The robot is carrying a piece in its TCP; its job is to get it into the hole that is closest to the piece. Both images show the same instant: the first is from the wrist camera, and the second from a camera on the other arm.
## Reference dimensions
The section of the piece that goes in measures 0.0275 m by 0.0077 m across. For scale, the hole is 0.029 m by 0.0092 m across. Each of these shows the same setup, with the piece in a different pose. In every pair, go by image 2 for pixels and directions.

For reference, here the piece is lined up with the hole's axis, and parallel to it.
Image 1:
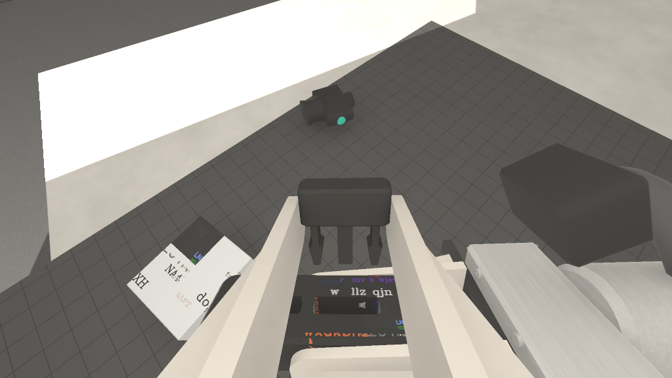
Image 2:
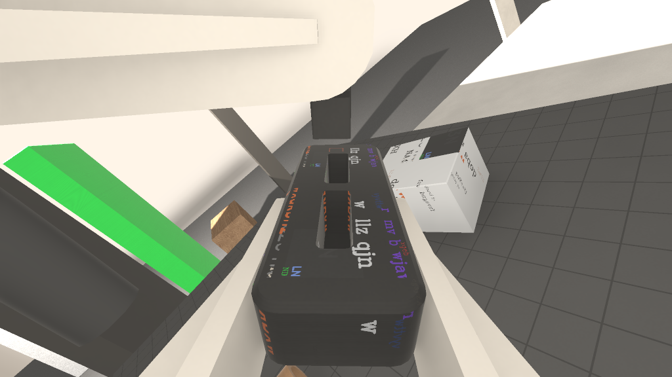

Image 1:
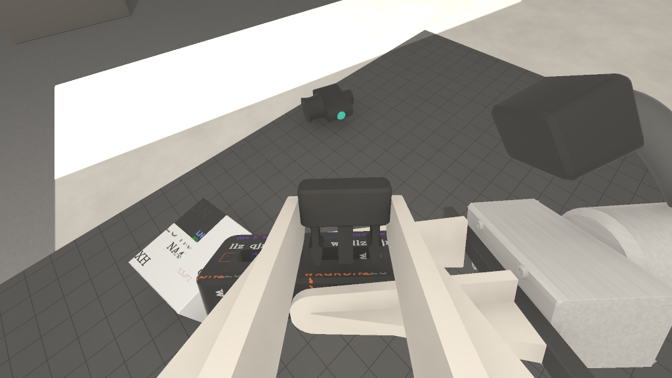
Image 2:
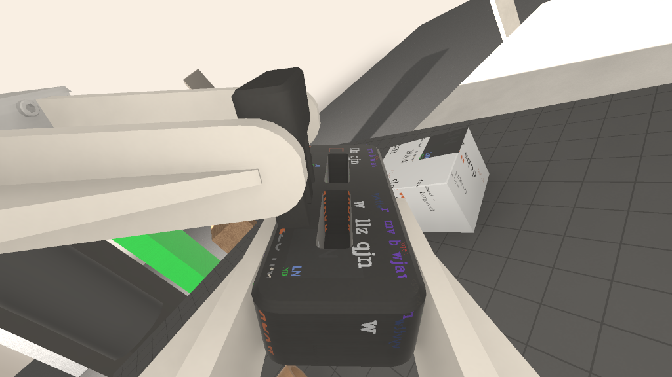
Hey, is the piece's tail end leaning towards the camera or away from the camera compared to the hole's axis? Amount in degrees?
Towards, 1°

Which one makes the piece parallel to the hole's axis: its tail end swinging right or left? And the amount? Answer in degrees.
Right, 5°

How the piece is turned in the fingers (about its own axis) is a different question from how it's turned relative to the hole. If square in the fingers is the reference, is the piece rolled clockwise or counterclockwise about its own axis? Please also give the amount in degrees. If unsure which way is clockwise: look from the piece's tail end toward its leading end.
Counterclockwise, 2°

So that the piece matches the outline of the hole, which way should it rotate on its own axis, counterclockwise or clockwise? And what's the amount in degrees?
Clockwise, 2°

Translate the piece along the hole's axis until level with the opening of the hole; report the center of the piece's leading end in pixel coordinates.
[300, 214]
